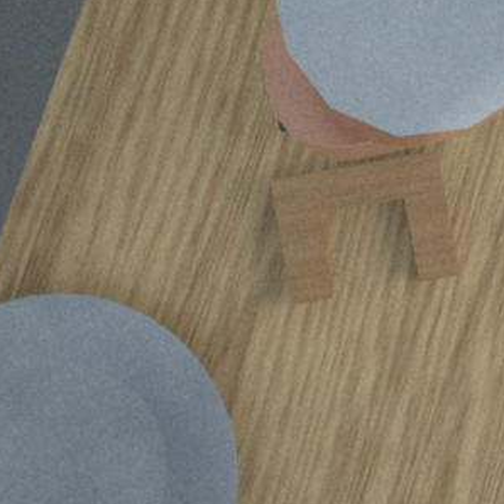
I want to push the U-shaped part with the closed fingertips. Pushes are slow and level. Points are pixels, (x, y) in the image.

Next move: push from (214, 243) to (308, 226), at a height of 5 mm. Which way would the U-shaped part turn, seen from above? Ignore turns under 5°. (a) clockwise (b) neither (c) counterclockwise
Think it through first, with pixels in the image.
In the image, it goes mostly right.
The center of mass is at (362, 216).
The push's line passes through the center of mass.
Pushing right, through the center of mass, slides it with almost no turn.
Answer: b
